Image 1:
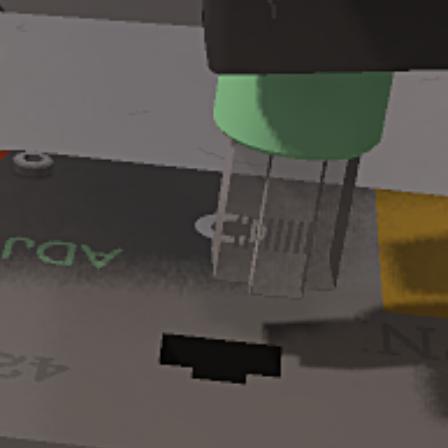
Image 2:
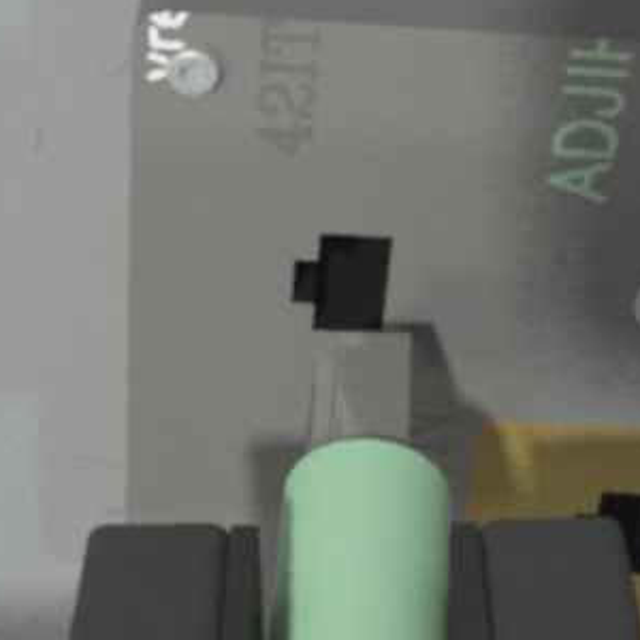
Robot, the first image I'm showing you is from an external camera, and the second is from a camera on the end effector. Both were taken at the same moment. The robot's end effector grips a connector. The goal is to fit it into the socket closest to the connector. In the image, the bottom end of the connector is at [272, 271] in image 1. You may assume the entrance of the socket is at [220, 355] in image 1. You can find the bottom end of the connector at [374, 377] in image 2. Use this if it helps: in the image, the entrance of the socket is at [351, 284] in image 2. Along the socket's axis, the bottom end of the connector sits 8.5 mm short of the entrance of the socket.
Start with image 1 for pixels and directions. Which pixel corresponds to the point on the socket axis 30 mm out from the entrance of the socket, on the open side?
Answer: [259, 63]
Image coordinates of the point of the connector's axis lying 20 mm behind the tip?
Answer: [305, 79]
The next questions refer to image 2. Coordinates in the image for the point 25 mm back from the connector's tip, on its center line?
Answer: [362, 596]
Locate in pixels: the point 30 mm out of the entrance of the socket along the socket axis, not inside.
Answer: [352, 523]
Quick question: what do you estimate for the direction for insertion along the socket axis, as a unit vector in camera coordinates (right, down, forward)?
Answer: [0.01, -0.51, 0.86]
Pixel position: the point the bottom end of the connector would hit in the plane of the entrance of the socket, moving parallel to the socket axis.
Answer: [373, 317]
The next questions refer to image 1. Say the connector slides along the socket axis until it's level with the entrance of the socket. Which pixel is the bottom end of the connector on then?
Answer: [261, 348]
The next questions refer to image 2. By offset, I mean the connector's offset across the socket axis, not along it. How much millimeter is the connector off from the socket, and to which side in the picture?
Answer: 2.0 mm to the right
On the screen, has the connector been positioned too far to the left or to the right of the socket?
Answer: It has been positioned too far to the right.
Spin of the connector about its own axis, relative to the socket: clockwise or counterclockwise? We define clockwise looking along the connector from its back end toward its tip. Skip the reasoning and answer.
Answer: Counterclockwise
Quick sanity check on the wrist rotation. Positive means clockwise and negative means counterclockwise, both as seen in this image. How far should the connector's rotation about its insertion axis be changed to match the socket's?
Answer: 5.0°
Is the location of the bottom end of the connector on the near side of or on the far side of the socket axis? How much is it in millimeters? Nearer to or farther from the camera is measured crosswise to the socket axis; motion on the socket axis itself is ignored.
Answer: Far side, 4.1 mm
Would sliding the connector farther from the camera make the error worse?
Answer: Yes
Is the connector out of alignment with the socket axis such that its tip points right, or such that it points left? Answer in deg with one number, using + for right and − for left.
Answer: 2.9
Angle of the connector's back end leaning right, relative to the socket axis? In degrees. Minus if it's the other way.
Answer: -2.9
